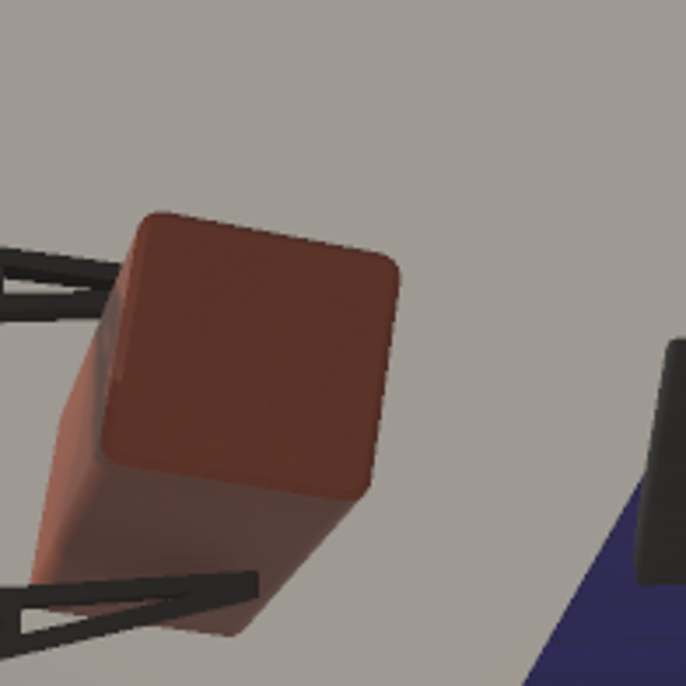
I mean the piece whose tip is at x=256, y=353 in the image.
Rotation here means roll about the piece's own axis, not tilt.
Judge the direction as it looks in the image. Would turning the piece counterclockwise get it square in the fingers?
yes
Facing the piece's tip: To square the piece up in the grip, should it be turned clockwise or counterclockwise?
counterclockwise
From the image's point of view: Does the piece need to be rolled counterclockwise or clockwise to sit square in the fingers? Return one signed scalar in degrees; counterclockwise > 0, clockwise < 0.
13.1
